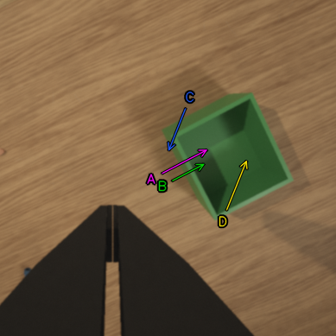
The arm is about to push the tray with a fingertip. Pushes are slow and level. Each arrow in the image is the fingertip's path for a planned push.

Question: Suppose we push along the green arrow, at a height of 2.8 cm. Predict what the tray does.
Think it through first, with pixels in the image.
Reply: The push goes from (172, 180) to (203, 164).
In the image, it goes mostly right.
The center of mass is at (220, 152).
The push's line passes through the center of mass.
Pushing right, through the center of mass, slides it with almost no turn.
Answer: It slides along with almost no turn.
